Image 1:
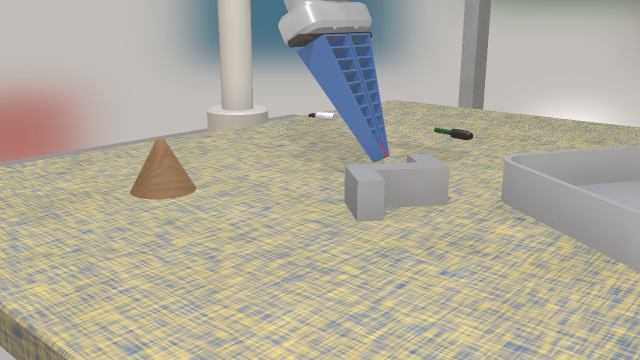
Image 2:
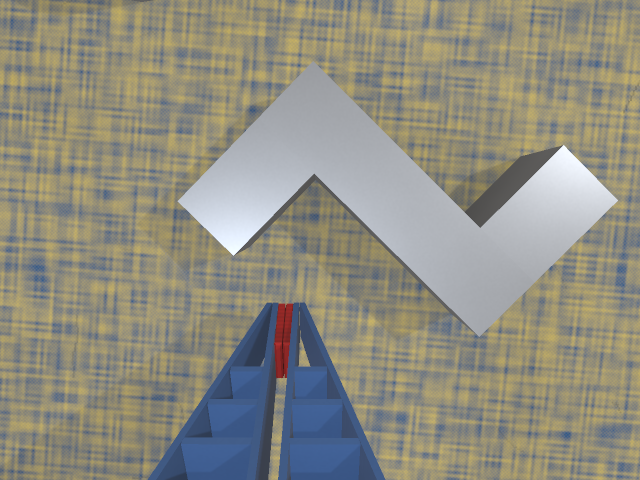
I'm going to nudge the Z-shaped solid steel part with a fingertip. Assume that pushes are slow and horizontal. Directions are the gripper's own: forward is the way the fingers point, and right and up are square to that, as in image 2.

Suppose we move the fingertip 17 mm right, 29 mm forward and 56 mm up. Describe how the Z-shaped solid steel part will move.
It slides, and turns clockwise by about 30° (seen from above).

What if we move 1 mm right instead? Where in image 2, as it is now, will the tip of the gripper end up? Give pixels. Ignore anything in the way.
(291, 319)

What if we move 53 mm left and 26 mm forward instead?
(126, 267)
